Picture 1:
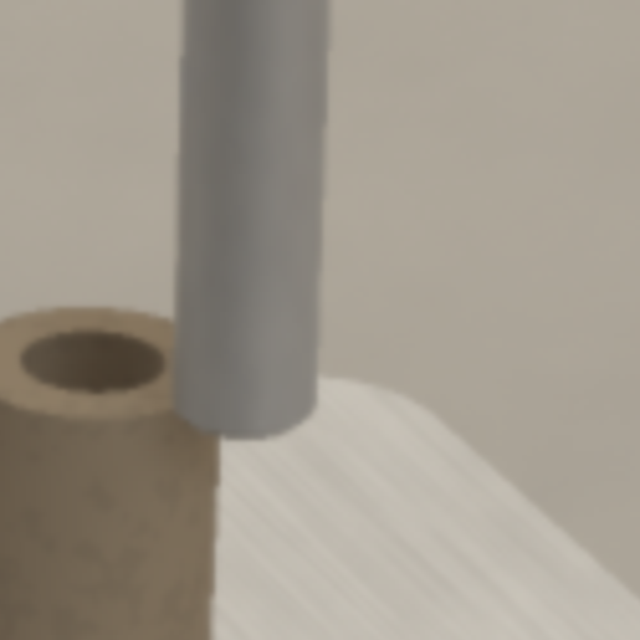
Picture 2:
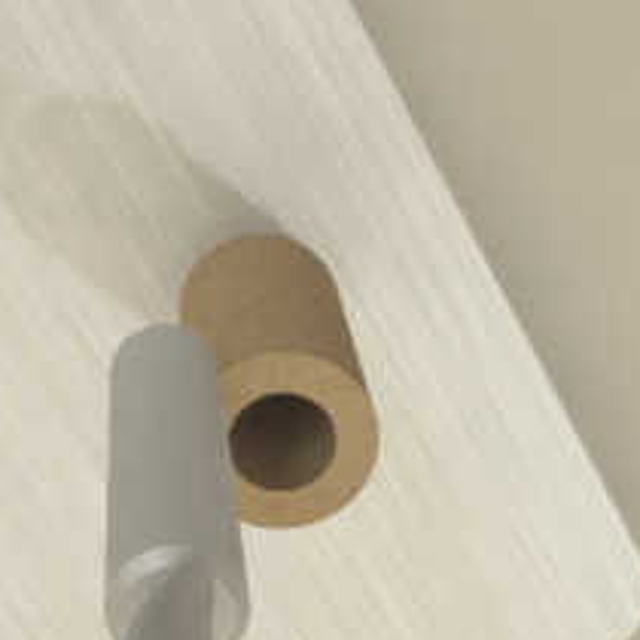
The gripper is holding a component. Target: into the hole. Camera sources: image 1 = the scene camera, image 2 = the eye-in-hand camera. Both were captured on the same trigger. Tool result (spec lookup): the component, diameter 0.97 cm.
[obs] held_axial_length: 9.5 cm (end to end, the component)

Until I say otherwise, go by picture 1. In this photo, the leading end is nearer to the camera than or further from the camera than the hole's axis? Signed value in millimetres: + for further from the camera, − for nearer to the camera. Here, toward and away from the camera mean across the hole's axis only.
-8
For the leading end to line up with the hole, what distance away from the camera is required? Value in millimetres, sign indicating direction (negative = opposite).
8
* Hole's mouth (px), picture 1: [93, 361]
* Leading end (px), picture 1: [243, 415]
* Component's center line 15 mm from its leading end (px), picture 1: [249, 209]
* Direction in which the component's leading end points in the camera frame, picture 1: [-0.04, 0.94, 0.33]
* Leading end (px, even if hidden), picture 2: [164, 369]
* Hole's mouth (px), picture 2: [282, 442]
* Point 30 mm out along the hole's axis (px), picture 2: [310, 612]
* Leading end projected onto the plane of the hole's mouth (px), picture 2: [164, 369]
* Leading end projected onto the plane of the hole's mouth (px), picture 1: [243, 418]
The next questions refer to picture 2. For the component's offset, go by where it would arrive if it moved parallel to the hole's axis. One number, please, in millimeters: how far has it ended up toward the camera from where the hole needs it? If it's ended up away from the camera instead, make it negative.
+8 mm
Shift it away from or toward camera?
Away
